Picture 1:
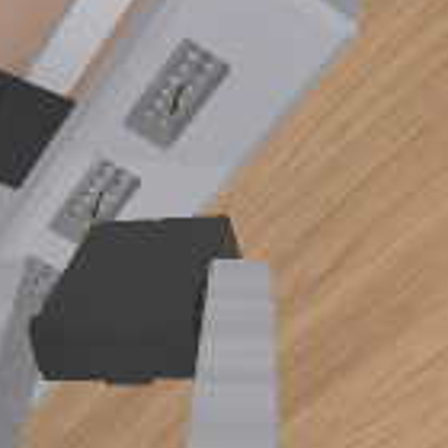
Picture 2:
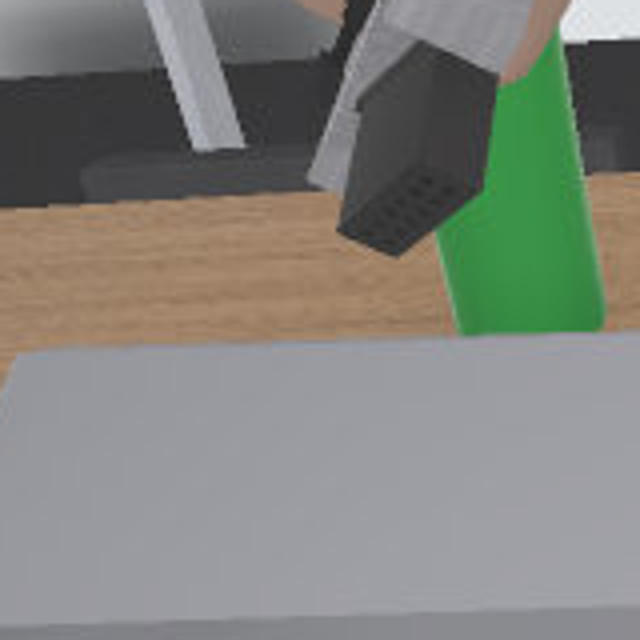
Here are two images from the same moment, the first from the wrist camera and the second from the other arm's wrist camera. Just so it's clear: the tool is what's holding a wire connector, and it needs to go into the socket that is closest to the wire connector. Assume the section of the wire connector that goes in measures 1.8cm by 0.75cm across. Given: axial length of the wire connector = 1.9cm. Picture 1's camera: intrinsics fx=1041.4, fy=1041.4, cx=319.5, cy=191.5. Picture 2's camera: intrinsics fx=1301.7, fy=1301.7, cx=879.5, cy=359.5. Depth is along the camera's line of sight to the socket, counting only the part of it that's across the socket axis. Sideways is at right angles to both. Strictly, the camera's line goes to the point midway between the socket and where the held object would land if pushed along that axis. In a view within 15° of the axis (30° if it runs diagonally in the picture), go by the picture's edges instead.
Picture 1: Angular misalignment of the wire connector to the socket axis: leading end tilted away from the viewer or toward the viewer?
Away

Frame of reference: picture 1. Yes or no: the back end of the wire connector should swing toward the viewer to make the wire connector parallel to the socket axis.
No

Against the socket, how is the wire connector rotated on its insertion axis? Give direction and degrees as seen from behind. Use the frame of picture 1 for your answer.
Clockwise 43.4°

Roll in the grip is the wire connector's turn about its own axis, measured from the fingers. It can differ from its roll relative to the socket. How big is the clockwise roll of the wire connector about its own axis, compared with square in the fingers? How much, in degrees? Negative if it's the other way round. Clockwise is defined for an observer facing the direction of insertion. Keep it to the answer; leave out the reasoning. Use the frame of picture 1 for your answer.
-11.0

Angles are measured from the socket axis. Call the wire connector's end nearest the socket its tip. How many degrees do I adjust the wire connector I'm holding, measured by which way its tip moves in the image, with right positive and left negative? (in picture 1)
-5.5°

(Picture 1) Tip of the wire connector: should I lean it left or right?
Left.

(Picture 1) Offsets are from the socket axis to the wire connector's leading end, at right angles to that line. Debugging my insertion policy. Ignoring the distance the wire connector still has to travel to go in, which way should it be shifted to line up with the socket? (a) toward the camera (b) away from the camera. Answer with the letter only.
a
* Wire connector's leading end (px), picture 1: (167,241)
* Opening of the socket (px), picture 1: (175,96)
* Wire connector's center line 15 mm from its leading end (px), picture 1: (127,325)
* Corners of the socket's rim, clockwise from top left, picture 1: (184,36), (233,67), (167,151), (120,124)
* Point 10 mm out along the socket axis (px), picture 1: (160,138)
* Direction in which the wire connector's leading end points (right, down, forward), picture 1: [0.17, -0.57, 0.80]
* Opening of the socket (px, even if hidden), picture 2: (328,382)
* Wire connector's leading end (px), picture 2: (408,212)
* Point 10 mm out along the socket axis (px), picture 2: (350,296)
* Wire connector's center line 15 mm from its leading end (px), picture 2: (427,103)
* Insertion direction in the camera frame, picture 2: [0.03, 0.81, -0.58]
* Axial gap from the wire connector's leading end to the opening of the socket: 25.5 mm
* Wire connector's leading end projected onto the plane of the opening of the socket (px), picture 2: (360,414)
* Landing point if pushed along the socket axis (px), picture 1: (204,122)

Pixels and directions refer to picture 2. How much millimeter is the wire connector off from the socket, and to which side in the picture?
3.3 mm to the right

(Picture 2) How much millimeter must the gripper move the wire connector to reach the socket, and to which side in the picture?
3.3 mm to the left
